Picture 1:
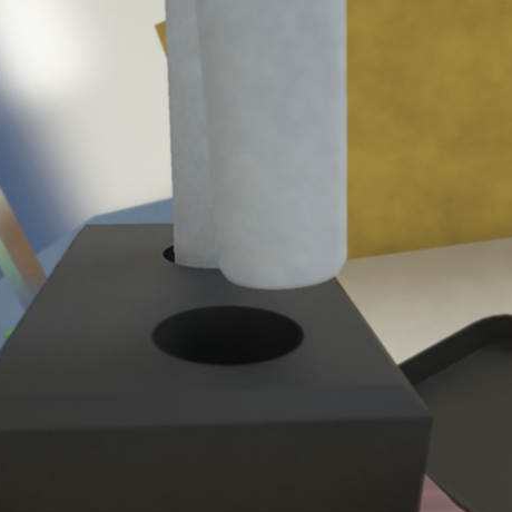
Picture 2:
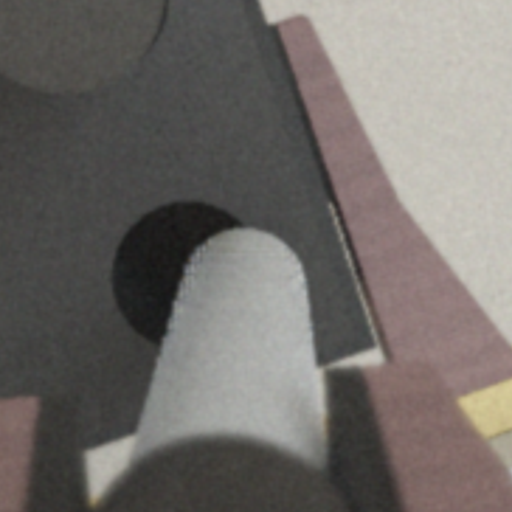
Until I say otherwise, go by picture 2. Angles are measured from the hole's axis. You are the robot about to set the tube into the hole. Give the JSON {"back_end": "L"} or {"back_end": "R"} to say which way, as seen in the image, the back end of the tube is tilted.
{"back_end": "L"}

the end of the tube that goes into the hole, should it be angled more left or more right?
left

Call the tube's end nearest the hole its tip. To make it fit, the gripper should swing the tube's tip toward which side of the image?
Left

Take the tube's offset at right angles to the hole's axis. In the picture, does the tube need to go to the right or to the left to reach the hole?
It needs to go to the left.

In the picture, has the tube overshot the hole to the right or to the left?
It has overshot to the right.
